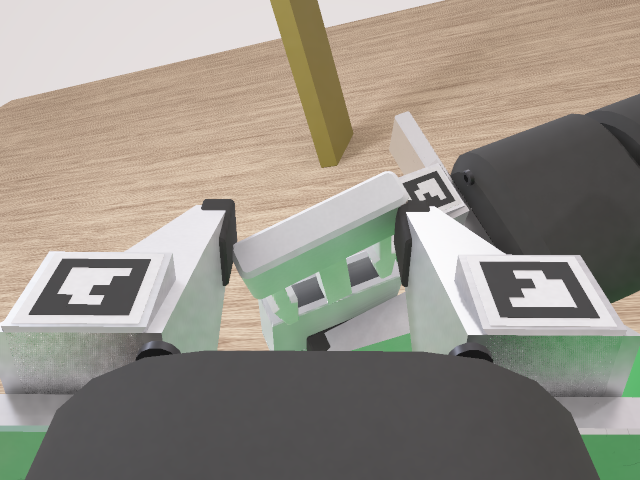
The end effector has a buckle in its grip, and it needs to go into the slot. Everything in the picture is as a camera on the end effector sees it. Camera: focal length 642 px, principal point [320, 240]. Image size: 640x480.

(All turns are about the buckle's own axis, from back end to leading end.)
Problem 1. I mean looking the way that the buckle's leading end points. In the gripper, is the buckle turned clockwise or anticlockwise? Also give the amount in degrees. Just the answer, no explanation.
Anticlockwise, 26°
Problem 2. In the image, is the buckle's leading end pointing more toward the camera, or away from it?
Away
